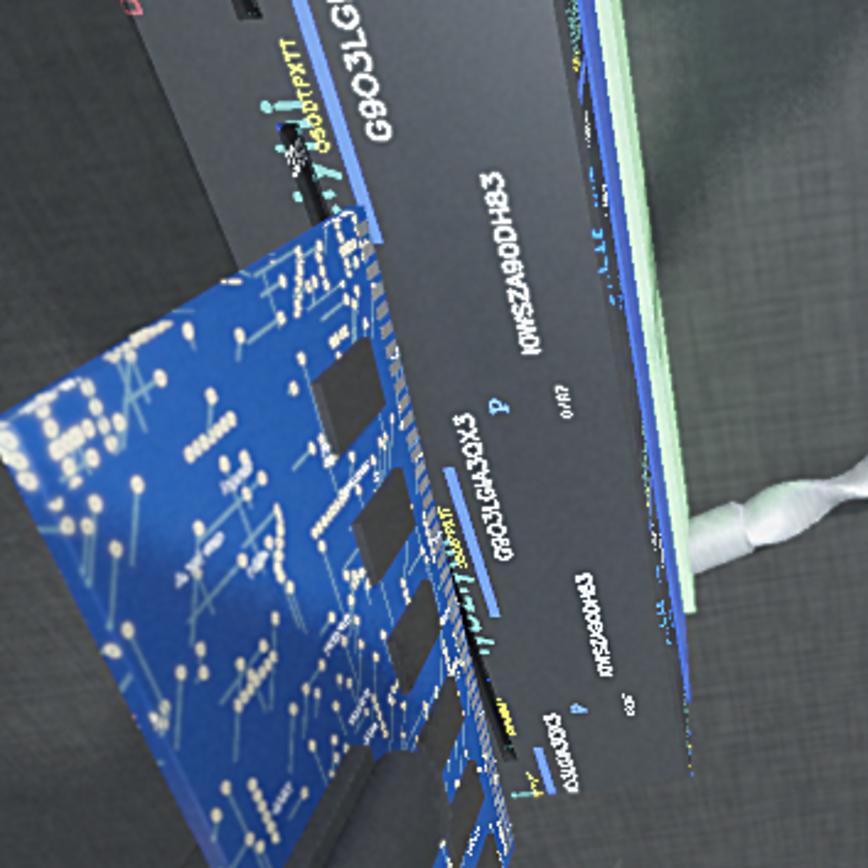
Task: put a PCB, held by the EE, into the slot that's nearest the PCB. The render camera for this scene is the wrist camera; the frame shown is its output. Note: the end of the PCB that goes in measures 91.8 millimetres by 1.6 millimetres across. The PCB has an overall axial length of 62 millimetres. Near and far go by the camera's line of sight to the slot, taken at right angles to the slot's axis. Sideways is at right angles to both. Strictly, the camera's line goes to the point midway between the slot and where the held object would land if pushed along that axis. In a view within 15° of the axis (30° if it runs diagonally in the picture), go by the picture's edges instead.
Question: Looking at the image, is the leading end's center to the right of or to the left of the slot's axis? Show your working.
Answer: Leading end at (449, 592), slot at (426, 521)
Gap along the axis ≈ 7.1 mm
Pushed straight in, it lands at (456, 562)
Its miss has a component of 37.5 px to the right
Scale that way ≈ 7.9 px/mm
Offset = 37.5 / 7.9 = 4.7 mm
Answer: right
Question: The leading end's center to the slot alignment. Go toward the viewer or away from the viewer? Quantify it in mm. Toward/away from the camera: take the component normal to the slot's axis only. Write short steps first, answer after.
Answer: Leading end at (449, 592), slot at (426, 521)
Gap along the axis ≈ 7.1 mm
Pushed straight in, it lands at (456, 562)
Its miss has a component of 31.5 px away from the viewer
Scale that way ≈ 6.08 px/mm
Offset = 31.5 / 6.08 = 5.2 mm
Answer: toward, 5.2 mm
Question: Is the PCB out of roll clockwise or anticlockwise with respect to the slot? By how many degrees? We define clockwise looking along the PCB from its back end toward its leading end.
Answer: clockwise, 3°
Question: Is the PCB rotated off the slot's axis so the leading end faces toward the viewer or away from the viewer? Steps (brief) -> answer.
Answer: If it were straight, the PCB would be seen about 38° from end-on
It's seen about 34° from end-on
Its back end leans 38 - 34 = 4° toward the viewer, so its leading end points away from the viewer
Answer: away
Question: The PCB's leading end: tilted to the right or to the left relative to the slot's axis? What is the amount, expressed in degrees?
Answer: right, 9°
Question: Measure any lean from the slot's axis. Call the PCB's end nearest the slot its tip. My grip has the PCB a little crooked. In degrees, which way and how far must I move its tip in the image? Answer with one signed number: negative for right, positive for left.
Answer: 9°
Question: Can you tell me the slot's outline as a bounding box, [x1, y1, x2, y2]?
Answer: [281, 139, 515, 755]
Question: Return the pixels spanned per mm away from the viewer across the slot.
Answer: 6.3
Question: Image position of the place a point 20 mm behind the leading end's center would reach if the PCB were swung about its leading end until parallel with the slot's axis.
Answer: (429, 693)
